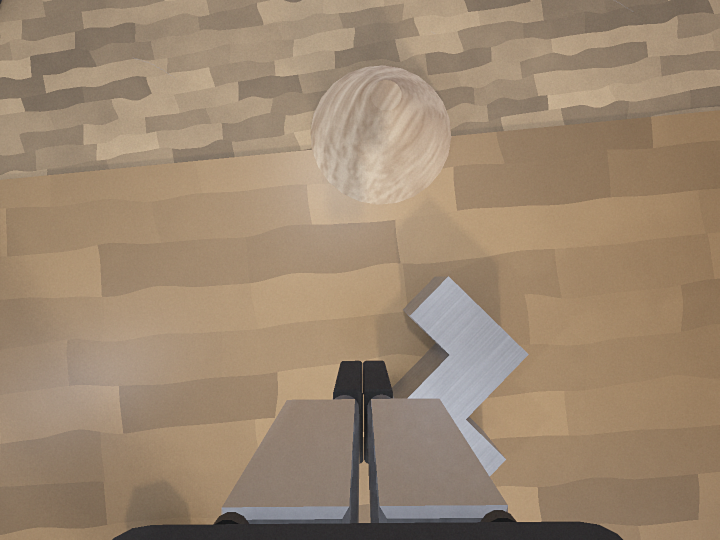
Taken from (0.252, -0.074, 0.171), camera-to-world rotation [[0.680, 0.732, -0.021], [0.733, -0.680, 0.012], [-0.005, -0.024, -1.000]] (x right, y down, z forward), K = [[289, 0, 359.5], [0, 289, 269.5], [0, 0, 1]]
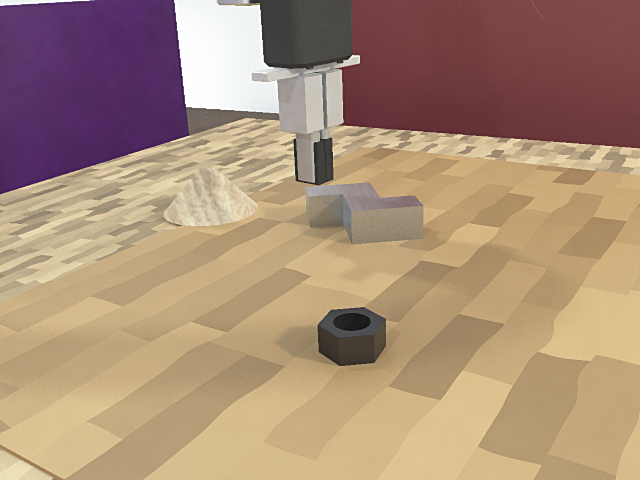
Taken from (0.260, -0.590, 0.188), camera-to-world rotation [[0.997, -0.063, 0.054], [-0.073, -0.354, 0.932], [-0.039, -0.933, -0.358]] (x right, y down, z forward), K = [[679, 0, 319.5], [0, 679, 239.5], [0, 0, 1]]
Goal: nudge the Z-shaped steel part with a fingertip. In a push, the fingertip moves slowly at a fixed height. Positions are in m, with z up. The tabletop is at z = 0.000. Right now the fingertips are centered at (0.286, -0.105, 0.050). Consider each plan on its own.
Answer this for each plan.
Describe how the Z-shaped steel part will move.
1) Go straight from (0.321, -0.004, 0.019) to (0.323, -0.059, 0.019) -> It slides along with almost no turn.
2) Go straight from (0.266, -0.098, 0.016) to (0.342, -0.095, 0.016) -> It slides, and turns counterclockwise by about 45° (seen from above).
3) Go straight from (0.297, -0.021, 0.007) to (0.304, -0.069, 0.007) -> It slides, and turns counterclockwise by about 25° (seen from above).
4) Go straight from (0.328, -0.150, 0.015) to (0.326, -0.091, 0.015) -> It slides along with almost no turn.
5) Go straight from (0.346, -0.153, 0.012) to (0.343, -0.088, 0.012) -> It slides, and turns counterclockwise by about 20° (seen from above).
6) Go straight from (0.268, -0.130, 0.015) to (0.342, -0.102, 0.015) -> It slides, and turns counterclockwise by about 40° (seen from above).
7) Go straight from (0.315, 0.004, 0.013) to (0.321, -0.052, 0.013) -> It slides along with almost no turn.
